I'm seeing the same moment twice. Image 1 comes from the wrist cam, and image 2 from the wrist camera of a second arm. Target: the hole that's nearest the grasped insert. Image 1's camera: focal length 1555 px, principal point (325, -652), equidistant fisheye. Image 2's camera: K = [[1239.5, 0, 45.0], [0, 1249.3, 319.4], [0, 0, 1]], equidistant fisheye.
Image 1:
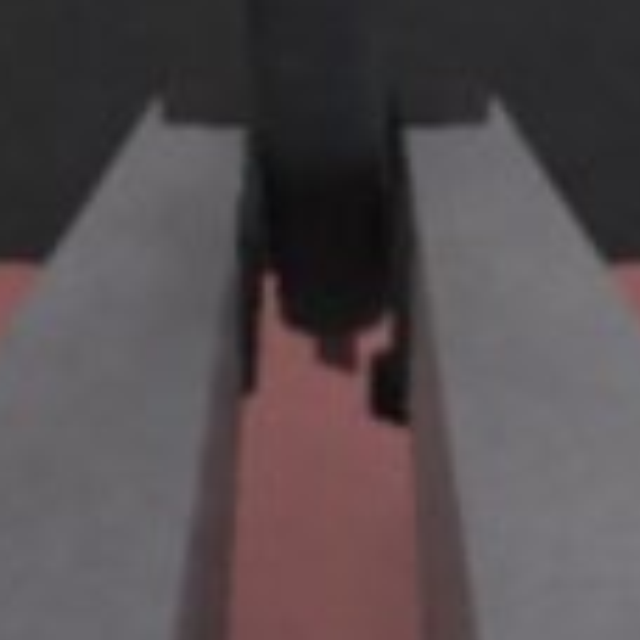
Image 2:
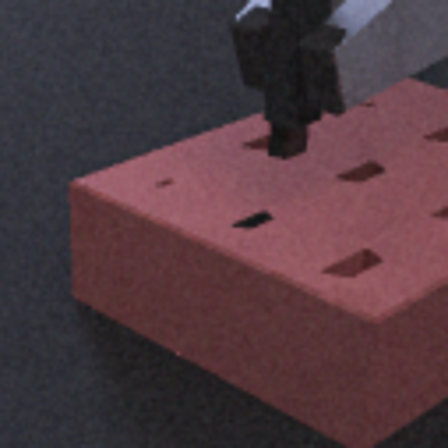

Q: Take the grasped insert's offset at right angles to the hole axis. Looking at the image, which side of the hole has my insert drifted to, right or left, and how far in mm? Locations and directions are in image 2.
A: Right, 6.3 mm
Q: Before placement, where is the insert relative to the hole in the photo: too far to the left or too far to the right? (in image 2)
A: It's too far to the right.
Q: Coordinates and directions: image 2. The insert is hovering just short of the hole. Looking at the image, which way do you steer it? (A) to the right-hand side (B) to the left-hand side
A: B
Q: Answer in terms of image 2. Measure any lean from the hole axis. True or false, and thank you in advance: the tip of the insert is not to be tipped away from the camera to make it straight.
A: True
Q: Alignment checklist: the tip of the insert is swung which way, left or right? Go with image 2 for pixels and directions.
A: left
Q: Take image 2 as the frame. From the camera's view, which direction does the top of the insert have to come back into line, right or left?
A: Left
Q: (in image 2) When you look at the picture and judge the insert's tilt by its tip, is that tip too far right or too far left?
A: The tip is too far left.
